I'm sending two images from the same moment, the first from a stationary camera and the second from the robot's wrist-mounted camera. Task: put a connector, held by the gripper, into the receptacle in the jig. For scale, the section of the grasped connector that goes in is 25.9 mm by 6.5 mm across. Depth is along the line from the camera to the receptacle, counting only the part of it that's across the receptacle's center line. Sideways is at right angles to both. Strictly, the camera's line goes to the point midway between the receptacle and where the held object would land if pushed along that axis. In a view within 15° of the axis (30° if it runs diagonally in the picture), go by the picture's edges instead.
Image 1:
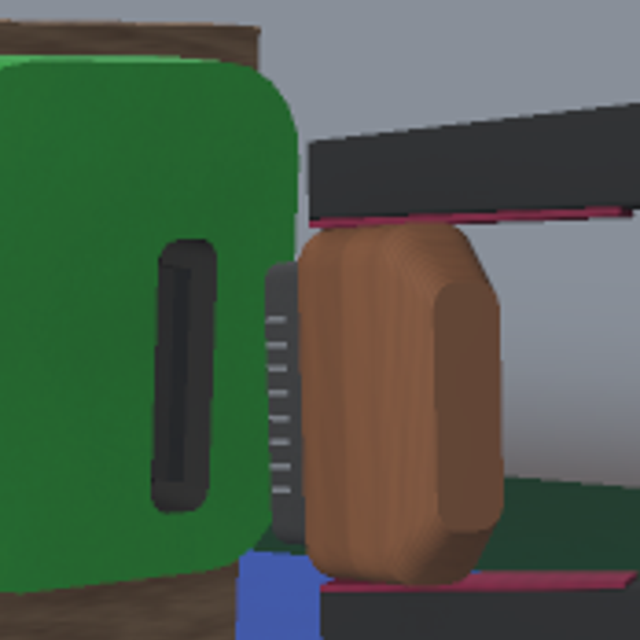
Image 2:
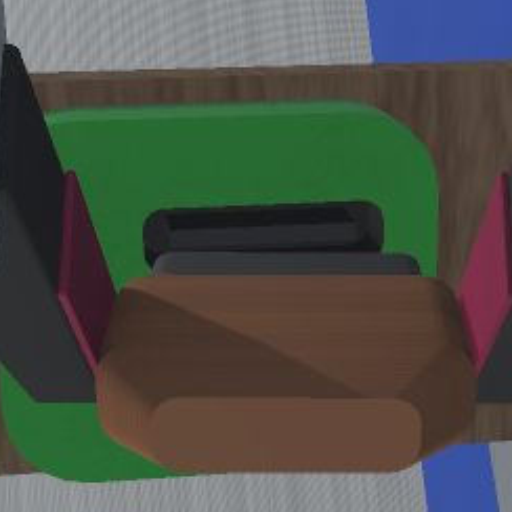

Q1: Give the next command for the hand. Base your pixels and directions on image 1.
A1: Swing the connector's rear end 6° down in the image and 11° away from the camera, pivoting on its leading end. Then guide it straight in.
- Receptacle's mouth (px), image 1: (183, 377)
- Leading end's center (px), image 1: (296, 403)
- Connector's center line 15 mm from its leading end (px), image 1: (382, 405)
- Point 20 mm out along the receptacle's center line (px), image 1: (315, 407)
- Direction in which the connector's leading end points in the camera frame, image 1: [-0.49, -0.13, 0.86]
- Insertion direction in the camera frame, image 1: [-0.62, -0.25, 0.74]
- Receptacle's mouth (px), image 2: (264, 236)
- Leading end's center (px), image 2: (286, 282)
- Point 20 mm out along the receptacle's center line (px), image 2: (290, 286)
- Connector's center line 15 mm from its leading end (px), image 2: (286, 353)
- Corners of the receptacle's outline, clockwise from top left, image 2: (141, 209), (383, 199), (383, 262), (144, 274)
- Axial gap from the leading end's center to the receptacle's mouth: 17.6 mm
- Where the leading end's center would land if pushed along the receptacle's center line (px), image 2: (264, 239)
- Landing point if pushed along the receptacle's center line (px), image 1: (181, 377)
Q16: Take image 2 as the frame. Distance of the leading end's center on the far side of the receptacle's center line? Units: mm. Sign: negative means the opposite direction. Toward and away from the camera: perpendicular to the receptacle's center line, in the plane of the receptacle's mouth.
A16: 0.2
